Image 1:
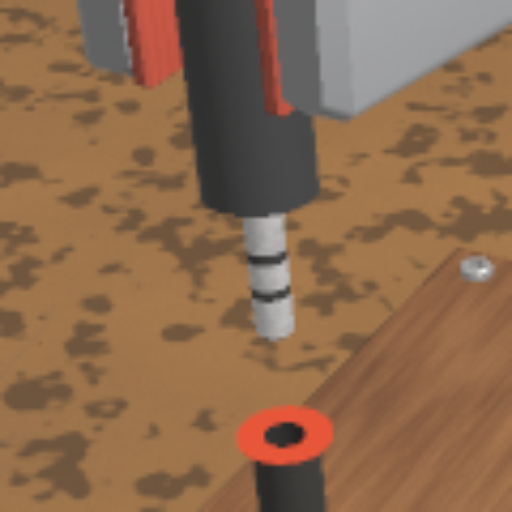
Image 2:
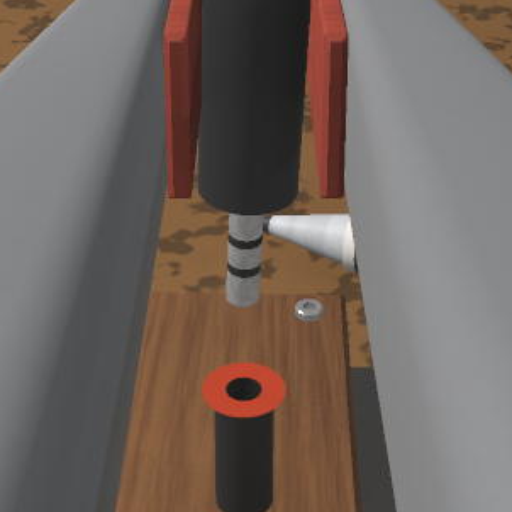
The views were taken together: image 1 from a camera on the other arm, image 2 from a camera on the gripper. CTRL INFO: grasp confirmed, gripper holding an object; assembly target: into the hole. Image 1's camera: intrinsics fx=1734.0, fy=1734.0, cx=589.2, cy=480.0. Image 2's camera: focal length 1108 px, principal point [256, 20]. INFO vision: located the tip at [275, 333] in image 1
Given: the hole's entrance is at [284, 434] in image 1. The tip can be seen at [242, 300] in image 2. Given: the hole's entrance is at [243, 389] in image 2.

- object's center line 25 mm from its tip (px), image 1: [246, 69]
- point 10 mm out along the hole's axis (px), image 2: [243, 312]
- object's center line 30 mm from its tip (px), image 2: [254, 43]
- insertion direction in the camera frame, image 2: [0.00, 0.94, 0.34]
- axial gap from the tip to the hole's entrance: 11.5 mm
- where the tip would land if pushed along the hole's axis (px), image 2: [242, 389]
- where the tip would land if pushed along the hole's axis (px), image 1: [286, 435]

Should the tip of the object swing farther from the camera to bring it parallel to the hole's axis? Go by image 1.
yes

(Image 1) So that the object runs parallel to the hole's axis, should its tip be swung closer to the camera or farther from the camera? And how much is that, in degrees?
farther, 4°

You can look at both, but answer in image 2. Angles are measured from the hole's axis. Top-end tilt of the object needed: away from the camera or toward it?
The top end needs tilting 3° away from the camera.

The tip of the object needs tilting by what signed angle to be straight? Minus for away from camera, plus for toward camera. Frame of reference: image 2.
+3°
